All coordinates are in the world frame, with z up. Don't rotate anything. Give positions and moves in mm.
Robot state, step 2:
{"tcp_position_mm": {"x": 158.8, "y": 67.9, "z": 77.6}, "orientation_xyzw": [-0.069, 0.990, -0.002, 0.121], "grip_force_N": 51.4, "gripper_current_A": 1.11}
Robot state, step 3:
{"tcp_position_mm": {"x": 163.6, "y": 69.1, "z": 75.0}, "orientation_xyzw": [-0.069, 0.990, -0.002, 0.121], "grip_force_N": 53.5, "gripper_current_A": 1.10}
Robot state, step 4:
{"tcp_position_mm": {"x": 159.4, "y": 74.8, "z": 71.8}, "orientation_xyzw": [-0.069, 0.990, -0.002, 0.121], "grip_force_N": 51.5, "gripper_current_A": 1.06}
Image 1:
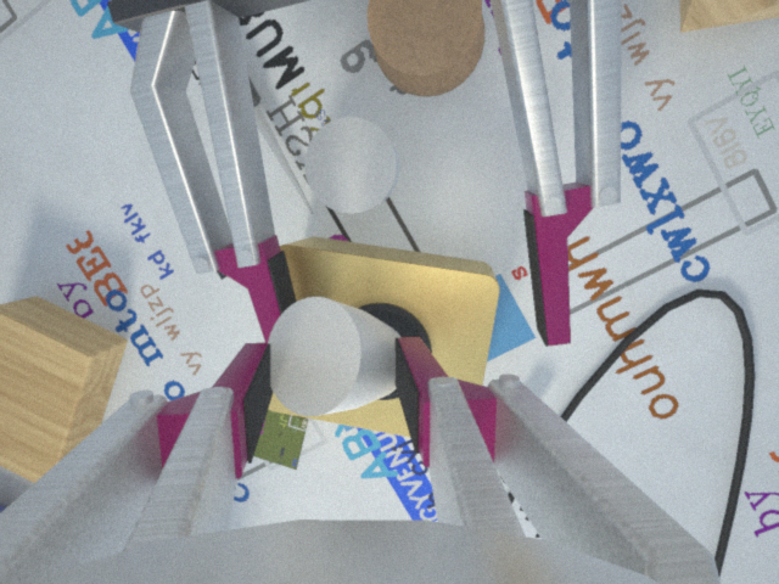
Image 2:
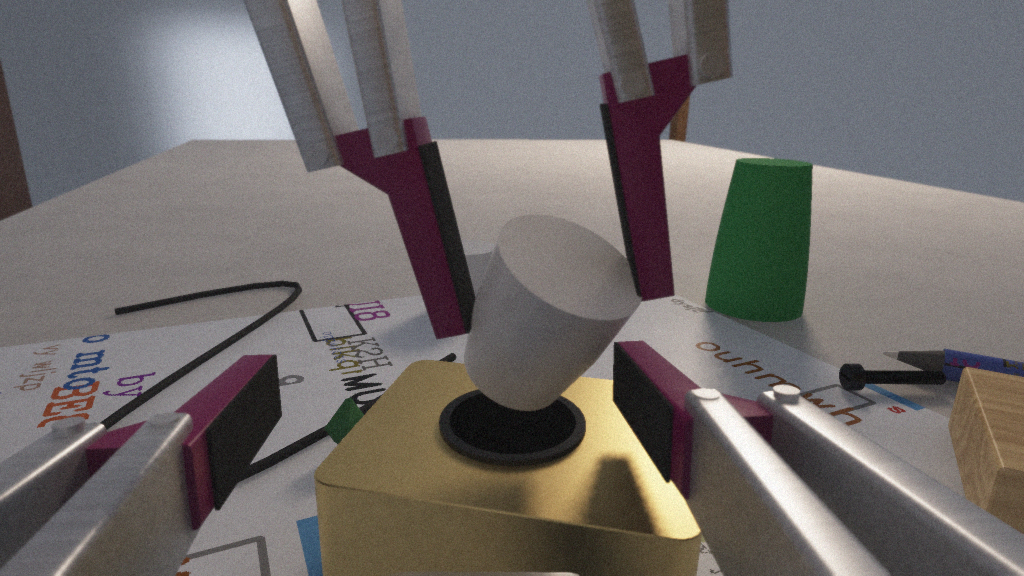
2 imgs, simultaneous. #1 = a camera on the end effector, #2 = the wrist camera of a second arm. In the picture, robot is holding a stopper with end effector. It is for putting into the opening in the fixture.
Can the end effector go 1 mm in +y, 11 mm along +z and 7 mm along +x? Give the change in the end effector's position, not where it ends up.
{"x": 7.0, "y": 1.0, "z": 11.0}
